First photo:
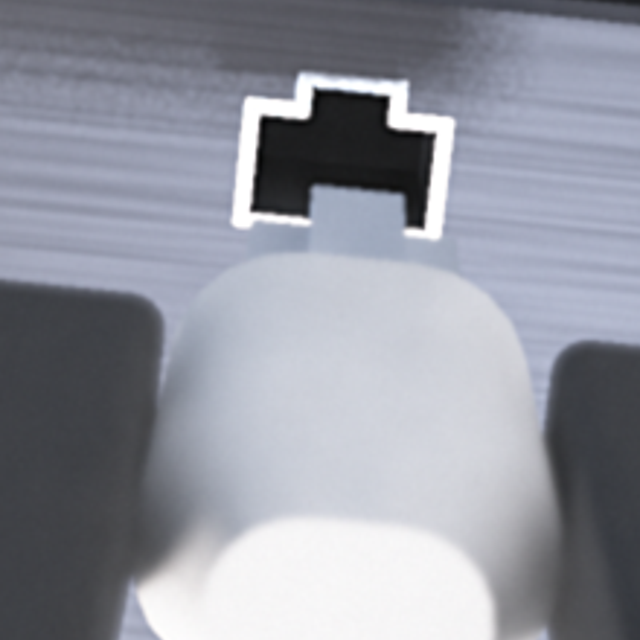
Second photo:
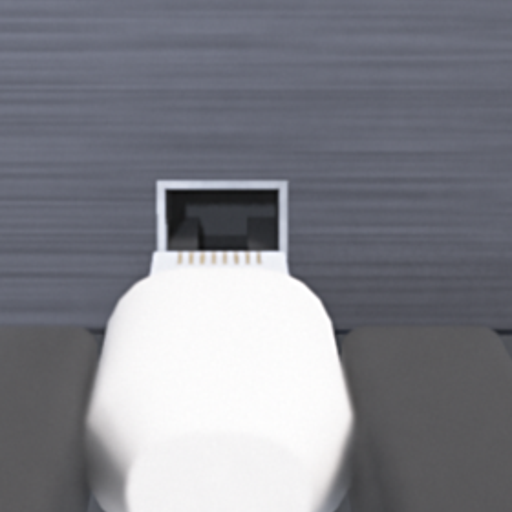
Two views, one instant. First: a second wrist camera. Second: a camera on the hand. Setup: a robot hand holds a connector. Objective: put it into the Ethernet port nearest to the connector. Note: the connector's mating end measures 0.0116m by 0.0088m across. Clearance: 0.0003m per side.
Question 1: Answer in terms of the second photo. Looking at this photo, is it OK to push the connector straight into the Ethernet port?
Yes. It's lined up and straight, so slide it straight in.
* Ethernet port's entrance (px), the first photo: (342, 172)
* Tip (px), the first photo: (347, 282)
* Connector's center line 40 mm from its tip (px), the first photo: (346, 609)
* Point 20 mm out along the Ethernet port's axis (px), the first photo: (344, 267)
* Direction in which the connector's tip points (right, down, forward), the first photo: [0.00, -0.20, 0.98]
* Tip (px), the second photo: (219, 287)
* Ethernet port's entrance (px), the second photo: (222, 220)
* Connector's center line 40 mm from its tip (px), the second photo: (219, 485)
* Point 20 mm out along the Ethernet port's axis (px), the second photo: (221, 278)
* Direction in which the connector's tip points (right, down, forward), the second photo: [0.00, -0.20, 0.98]
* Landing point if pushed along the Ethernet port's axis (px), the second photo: (221, 220)
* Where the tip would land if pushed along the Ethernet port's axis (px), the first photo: (345, 172)
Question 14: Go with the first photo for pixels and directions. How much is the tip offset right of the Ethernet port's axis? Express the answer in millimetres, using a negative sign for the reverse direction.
0
